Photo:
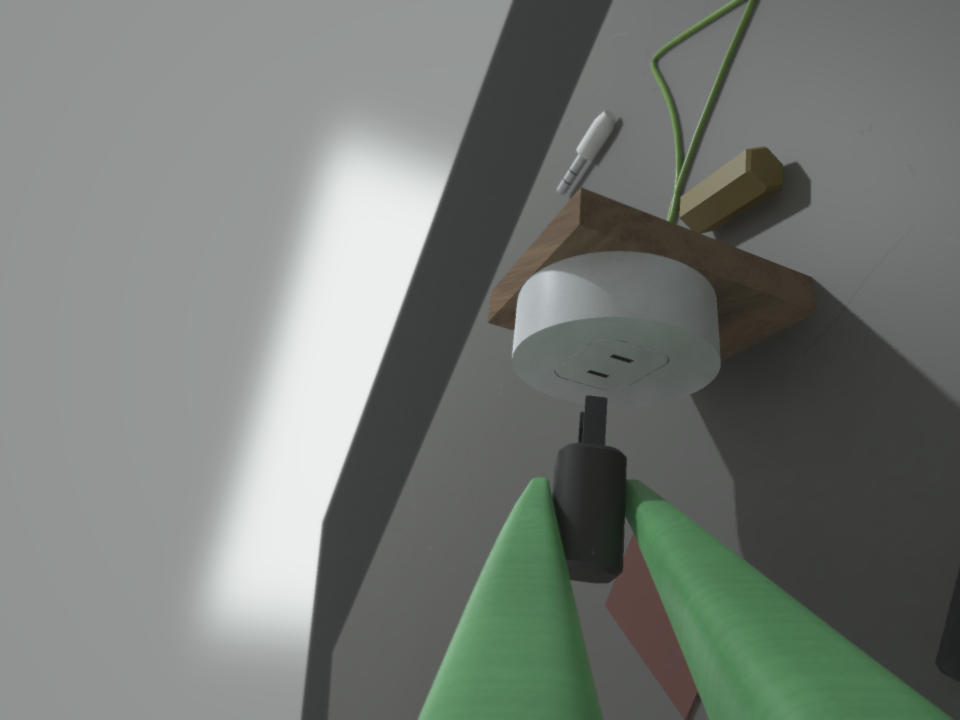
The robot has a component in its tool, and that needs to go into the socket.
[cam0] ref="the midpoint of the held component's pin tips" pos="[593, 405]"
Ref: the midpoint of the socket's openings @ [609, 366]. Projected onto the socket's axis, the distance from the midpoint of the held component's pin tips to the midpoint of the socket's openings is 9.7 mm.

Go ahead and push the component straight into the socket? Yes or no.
No. Turn the component 24 deg clockwise, as seen from its tail end. Move the component 5 mm to the right and 7 mm nearer to the camera. Then slide it straight in.
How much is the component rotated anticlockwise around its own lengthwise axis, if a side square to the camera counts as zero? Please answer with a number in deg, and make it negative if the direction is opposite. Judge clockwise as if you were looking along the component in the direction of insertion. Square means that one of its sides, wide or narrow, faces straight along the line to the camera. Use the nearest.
-7
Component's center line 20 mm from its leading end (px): [589, 468]
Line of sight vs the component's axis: 67 deg
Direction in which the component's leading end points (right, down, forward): [0.14, -0.89, 0.44]
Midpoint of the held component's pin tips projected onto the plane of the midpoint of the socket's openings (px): [594, 376]
